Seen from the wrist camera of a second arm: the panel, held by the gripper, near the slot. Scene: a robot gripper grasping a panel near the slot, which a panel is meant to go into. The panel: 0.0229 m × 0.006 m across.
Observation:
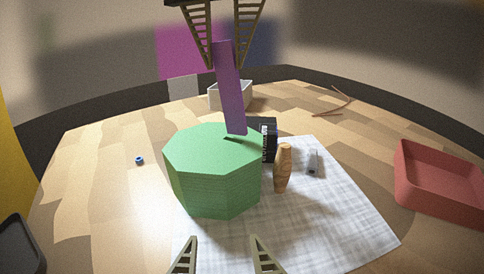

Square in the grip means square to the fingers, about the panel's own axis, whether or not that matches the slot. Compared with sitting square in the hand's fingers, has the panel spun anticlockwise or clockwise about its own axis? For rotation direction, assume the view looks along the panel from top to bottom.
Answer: Clockwise
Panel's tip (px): (237, 133)
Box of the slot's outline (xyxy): [222, 136, 244, 144]
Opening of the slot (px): (233, 140)
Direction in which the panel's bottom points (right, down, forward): [0.15, 0.87, 0.47]
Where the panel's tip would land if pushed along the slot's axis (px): (237, 138)
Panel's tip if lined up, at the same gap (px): (233, 135)
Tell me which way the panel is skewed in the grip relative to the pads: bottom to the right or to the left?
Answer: Right
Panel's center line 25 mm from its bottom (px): (233, 112)
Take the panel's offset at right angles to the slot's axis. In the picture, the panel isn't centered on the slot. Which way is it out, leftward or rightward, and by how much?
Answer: Rightward, 5 mm
